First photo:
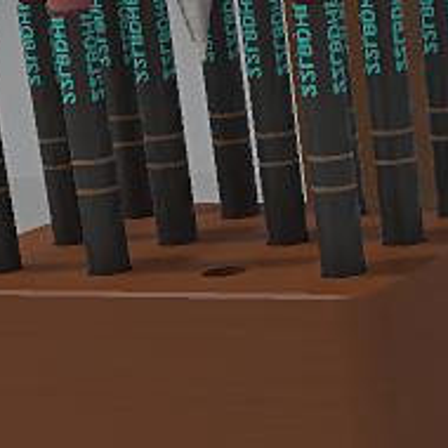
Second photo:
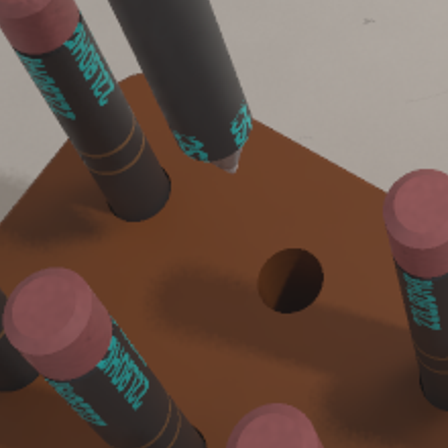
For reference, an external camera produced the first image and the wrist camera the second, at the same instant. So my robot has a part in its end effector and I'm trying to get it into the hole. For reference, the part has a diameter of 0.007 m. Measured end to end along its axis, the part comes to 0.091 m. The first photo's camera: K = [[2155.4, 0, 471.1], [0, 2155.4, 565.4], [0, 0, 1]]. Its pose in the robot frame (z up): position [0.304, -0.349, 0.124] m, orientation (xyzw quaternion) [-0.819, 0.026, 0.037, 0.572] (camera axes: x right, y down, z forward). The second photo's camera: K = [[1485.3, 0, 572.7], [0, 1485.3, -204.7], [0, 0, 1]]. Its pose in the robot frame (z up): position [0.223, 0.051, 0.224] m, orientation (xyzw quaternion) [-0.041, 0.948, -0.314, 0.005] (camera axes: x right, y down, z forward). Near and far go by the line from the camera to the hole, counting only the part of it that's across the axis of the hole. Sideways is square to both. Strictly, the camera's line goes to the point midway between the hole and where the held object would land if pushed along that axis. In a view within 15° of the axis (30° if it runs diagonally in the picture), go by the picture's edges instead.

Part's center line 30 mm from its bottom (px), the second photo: (170, 23)
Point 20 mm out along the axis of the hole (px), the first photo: (207, 148)
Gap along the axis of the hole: 34 mm
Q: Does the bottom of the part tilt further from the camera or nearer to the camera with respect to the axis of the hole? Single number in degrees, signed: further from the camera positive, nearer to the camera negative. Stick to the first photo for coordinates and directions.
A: 0
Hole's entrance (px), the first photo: (224, 271)
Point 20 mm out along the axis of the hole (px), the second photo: (264, 216)
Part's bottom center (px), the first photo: (202, 59)
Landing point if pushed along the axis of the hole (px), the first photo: (230, 270)
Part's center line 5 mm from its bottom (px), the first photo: (198, 27)
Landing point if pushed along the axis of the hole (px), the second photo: (281, 286)
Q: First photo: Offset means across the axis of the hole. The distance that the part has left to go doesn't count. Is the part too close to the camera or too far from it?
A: Too far
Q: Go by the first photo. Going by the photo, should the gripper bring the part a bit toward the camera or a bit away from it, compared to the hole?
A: A bit toward the camera, 1 mm.
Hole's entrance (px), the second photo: (290, 280)
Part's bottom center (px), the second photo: (232, 170)
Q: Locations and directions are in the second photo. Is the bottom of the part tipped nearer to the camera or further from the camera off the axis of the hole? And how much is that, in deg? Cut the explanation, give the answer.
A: 0°
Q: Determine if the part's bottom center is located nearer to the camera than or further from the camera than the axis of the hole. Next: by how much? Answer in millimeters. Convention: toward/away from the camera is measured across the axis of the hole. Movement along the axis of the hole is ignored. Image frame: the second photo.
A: 0 mm
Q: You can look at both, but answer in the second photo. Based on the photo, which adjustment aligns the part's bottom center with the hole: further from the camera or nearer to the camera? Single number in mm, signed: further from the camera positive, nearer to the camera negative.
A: 0
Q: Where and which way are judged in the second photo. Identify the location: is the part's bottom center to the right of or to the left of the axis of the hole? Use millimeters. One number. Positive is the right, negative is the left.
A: -1
